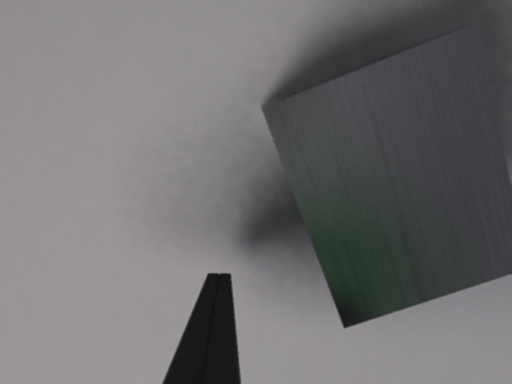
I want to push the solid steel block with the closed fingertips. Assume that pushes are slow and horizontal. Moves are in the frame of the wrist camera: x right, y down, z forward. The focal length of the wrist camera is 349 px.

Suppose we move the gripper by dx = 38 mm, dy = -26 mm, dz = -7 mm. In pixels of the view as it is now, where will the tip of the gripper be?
(346, 200)

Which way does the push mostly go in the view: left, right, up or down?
right

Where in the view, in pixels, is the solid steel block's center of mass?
(380, 178)

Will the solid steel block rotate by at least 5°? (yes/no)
no
